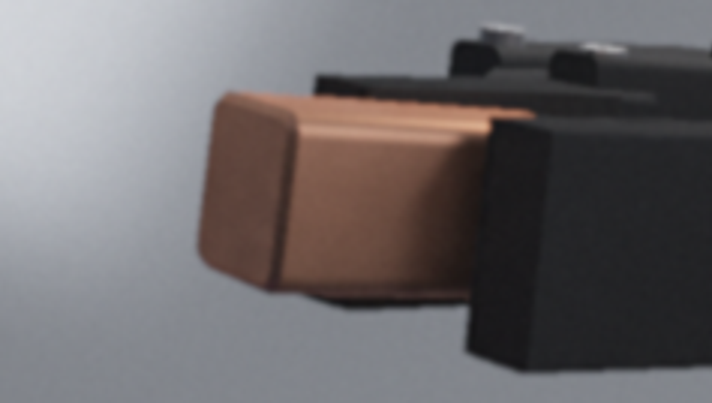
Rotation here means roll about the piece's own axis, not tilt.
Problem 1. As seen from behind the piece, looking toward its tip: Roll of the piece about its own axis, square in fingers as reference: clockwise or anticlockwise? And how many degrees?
Anticlockwise, 0.1°
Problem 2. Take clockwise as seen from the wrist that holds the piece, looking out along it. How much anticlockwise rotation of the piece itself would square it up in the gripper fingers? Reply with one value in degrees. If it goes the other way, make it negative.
-0.1
